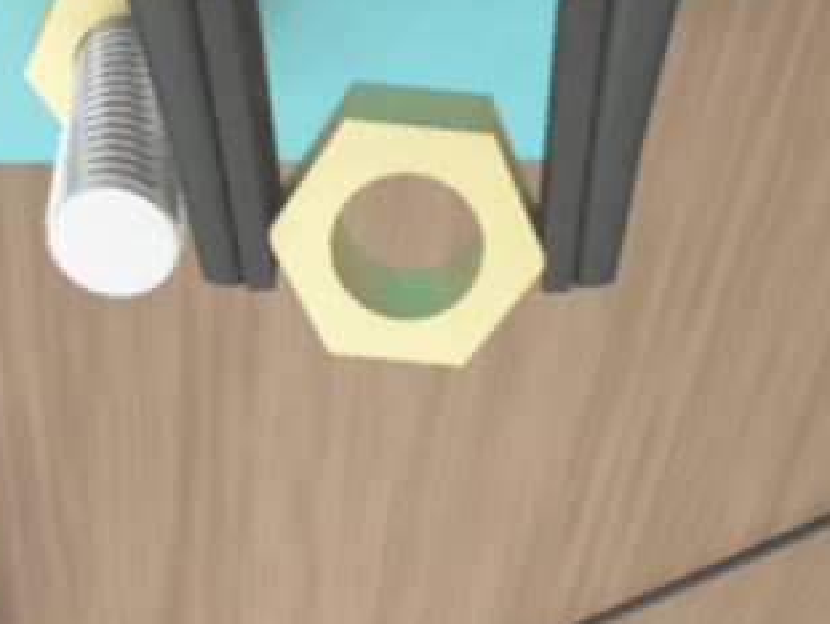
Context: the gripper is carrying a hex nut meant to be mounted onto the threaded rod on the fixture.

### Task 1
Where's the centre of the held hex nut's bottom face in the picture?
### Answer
(411, 201)

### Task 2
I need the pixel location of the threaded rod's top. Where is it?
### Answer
(113, 243)

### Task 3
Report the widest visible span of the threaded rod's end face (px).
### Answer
134 px

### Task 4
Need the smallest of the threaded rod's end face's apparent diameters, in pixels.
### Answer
109 px

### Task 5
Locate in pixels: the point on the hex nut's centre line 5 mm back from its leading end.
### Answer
(408, 228)

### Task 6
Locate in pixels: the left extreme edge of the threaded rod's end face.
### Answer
(47, 242)

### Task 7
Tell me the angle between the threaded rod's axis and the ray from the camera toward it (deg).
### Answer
34.5 degrees

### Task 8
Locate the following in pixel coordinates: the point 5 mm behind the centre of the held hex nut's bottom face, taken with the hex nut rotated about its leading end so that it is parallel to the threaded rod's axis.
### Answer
(416, 241)

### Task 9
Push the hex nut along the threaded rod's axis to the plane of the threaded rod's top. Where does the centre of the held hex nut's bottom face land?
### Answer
(408, 184)

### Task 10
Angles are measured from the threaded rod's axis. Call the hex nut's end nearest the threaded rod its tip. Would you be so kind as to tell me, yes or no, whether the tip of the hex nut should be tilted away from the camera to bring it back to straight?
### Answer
No

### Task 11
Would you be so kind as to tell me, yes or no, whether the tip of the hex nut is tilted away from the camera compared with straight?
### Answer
Yes

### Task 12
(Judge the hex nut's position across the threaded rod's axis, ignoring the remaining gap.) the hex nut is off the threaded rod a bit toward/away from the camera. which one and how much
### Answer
toward, 5.5 mm

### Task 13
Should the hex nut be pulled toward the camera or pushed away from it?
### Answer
pushed

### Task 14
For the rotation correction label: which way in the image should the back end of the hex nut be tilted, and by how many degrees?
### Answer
Right, 6.9°

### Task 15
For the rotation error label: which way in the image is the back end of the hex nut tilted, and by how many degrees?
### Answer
Left, 6.9°
